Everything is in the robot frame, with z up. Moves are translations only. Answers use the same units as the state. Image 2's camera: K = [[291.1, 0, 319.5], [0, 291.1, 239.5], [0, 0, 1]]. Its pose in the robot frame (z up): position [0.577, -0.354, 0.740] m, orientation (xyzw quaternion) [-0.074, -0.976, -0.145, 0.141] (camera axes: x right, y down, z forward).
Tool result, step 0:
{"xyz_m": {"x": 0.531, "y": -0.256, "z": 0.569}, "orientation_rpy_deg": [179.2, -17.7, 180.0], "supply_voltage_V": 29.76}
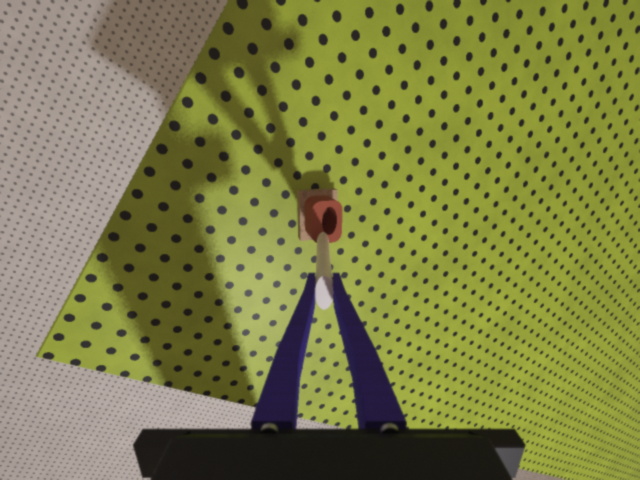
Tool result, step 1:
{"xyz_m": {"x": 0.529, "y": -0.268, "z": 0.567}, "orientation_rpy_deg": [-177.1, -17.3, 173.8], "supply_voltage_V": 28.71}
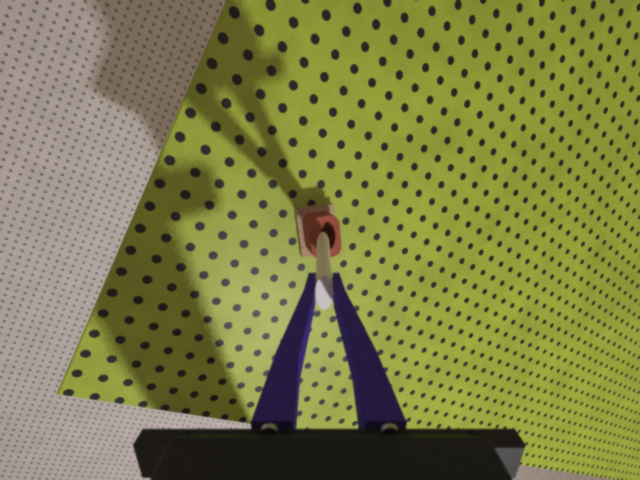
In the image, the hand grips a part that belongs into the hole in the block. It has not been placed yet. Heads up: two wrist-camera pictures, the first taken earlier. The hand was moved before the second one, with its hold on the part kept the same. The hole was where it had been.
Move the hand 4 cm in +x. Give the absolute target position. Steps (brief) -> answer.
Now at {"x": 0.529, "y": -0.268, "z": 0.567}
Move by {"x": 0.040, "y": 0.000, "z": 0.000}
x: 0.529 + 0.040 = 0.569
y: -0.268 + 0.000 = -0.268
z: 0.567 + 0.000 = 0.567
Answer: {"x": 0.569, "y": -0.268, "z": 0.567}

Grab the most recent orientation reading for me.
[-177.1, -17.3, 173.8]
